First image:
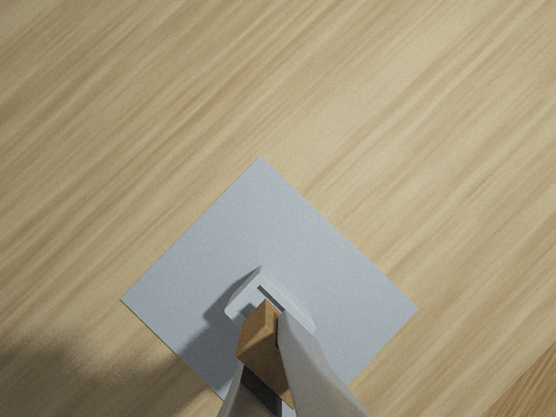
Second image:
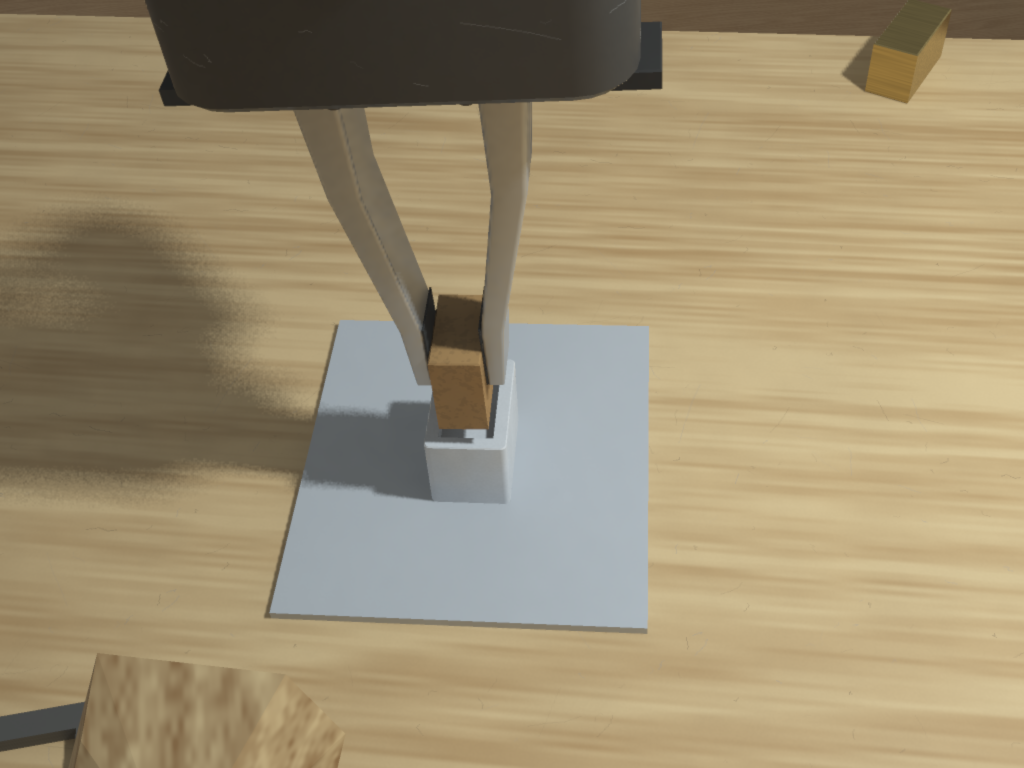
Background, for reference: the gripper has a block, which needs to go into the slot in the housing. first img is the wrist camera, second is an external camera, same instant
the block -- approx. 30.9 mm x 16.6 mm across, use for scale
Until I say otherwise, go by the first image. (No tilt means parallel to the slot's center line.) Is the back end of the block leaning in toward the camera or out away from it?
away

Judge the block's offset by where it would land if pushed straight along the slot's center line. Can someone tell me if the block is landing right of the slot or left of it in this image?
It's landing right of it.

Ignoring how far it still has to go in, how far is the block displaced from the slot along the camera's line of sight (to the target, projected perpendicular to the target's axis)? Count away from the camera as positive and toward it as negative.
+2.8 mm
